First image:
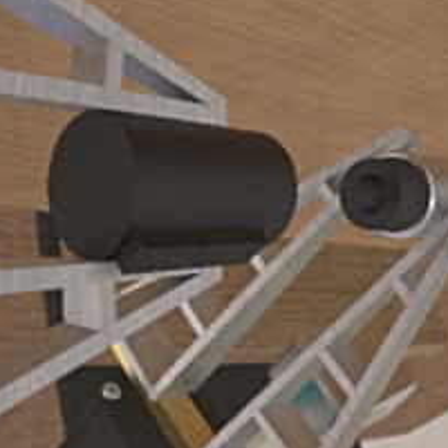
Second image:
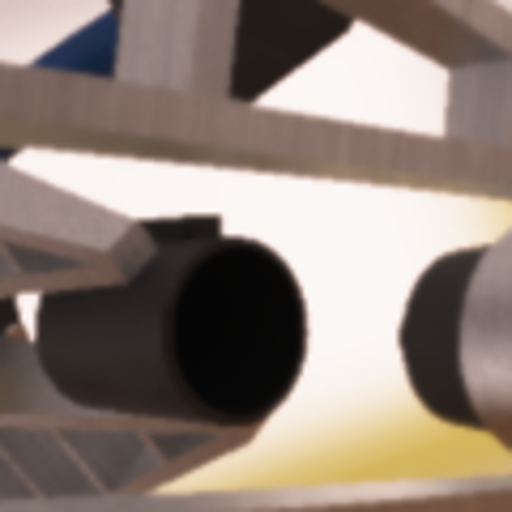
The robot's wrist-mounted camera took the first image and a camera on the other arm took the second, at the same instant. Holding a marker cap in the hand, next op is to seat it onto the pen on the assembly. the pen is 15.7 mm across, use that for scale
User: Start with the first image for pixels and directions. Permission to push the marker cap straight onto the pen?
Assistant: Yes. It's lined up and straight, so guide it straight on.
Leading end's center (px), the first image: (252, 190)
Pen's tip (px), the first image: (351, 193)
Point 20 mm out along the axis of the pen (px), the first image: (288, 191)
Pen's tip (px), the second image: (417, 336)
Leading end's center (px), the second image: (239, 331)
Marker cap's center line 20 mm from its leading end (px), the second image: (149, 328)
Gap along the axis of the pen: 30 mm
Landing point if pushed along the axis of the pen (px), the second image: (417, 336)
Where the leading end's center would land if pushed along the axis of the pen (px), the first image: (351, 193)
